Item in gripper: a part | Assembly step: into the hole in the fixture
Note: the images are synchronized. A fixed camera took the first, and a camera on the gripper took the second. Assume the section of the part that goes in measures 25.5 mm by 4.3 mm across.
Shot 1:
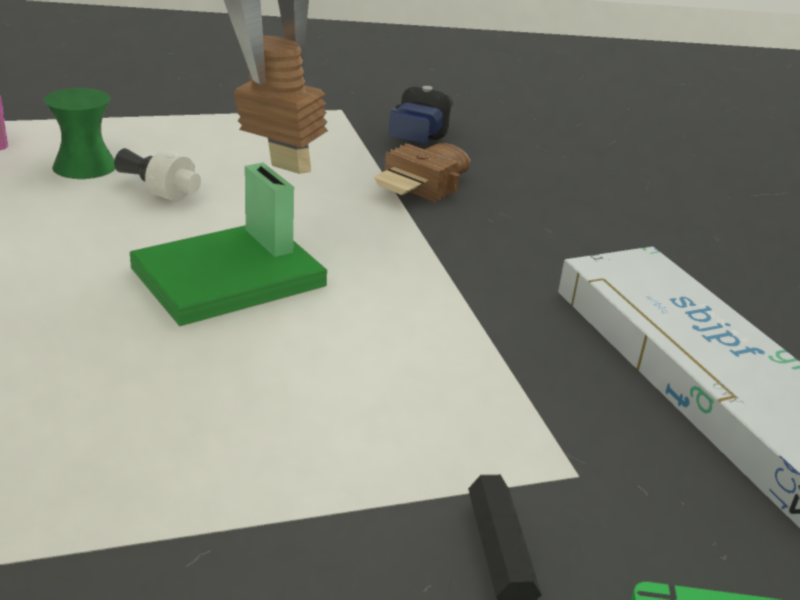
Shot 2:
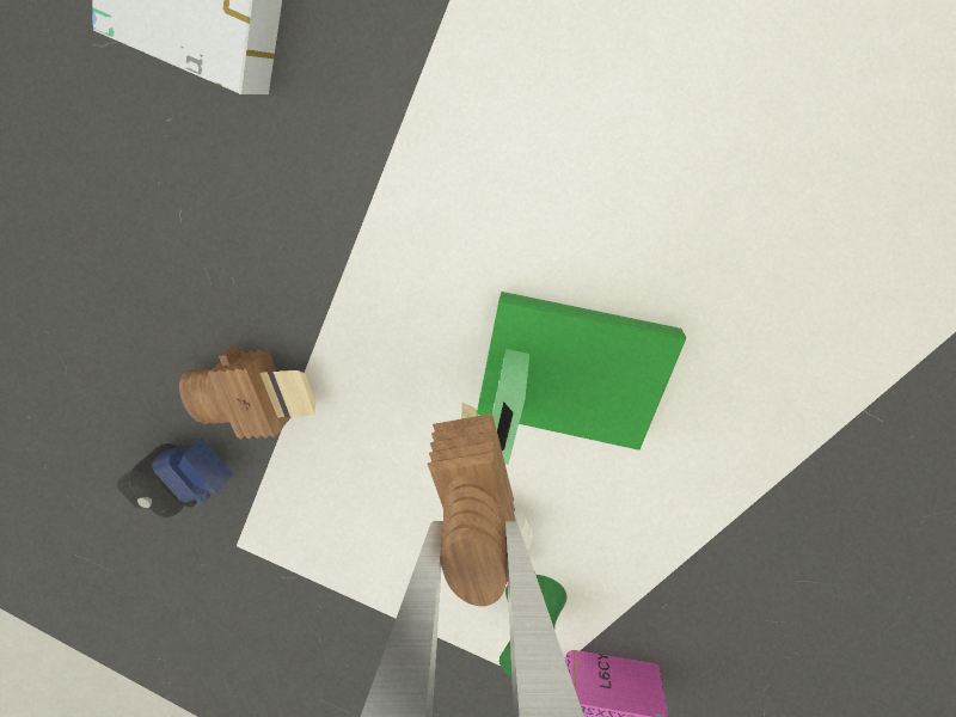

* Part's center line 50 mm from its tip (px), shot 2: (474, 535)
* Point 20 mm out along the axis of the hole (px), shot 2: (497, 465)
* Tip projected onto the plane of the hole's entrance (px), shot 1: (288, 172)
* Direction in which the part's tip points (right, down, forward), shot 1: [0.05, 0.81, 0.59]
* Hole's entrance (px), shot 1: (269, 176)

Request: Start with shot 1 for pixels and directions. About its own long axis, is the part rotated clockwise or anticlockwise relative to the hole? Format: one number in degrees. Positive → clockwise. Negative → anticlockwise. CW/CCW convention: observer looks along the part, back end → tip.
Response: -21.6

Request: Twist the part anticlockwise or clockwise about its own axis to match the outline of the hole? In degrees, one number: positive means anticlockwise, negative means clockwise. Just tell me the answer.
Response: -21.6
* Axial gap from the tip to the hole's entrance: 2 mm
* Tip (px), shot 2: (475, 427)
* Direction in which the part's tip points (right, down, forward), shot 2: [0.00, -0.50, 0.87]

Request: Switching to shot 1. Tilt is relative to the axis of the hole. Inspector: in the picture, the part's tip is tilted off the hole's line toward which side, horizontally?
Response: Right

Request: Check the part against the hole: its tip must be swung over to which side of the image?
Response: Left
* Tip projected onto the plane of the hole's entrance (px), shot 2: (476, 423)

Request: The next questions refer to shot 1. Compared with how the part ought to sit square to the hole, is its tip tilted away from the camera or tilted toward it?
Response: Away from the camera

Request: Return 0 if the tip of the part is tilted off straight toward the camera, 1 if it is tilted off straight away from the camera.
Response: 1
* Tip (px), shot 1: (288, 168)
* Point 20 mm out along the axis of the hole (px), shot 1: (269, 137)

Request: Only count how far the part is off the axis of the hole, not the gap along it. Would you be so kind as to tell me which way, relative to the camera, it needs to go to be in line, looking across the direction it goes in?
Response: Toward the camera

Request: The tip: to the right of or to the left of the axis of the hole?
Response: Right

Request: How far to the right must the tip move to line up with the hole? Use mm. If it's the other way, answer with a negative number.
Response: -9
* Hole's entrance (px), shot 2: (503, 430)
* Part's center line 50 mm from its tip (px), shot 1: (275, 70)
